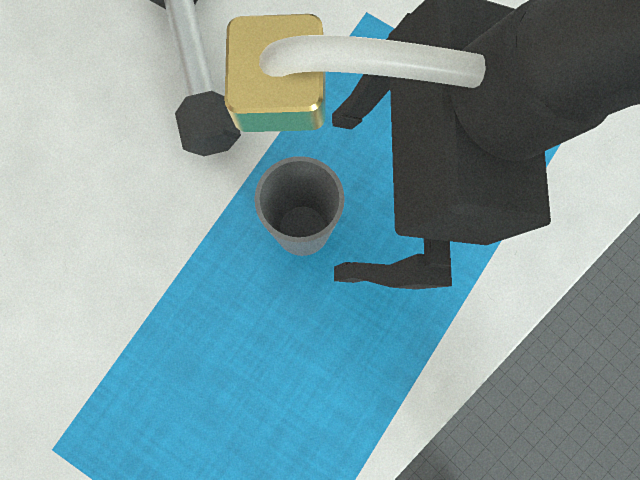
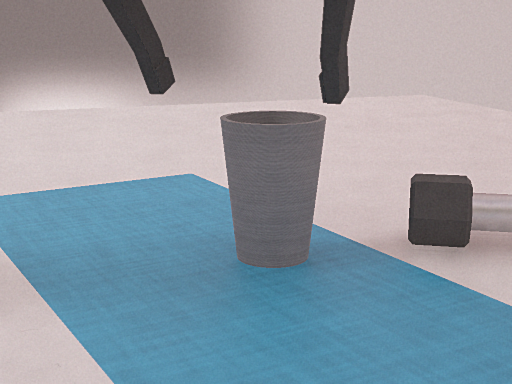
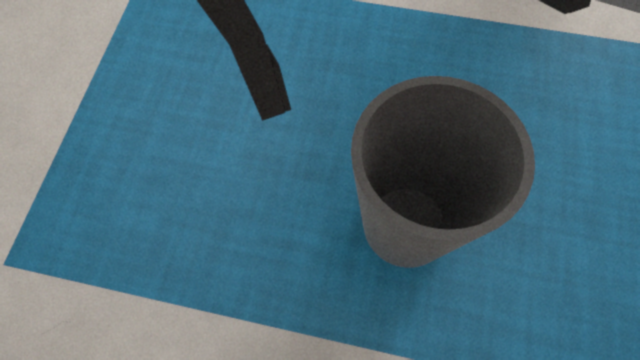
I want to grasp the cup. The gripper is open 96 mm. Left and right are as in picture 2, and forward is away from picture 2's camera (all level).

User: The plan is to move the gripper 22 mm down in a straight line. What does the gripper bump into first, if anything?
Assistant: Nothing
